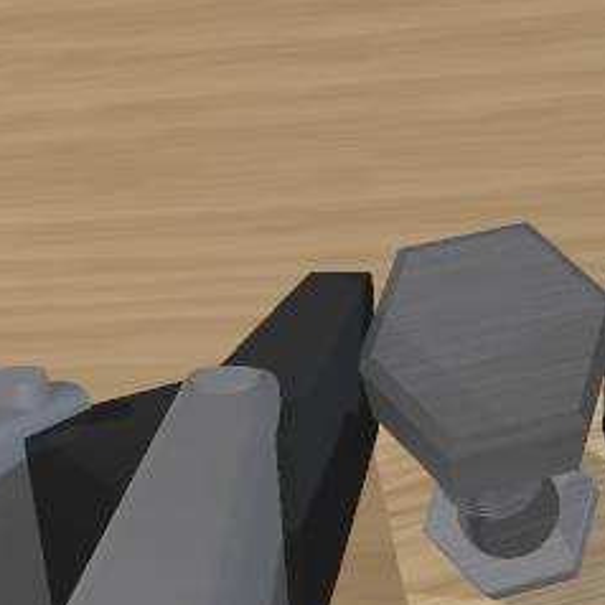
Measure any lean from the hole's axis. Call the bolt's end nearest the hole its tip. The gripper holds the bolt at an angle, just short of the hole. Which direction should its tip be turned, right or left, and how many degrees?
Right, 9.3 degrees

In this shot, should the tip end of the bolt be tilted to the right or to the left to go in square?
It should be tilted to the right.

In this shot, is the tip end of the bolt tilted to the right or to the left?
It's tilted to the left.

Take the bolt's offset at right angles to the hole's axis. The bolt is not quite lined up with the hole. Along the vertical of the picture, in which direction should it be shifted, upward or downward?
Downward

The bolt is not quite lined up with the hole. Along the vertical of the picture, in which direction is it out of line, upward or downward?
Upward

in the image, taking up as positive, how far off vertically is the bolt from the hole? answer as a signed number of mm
+3 mm

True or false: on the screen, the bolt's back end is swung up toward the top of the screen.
True

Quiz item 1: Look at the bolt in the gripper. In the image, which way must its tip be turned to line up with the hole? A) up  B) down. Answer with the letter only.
A

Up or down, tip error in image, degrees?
Down 6.8°
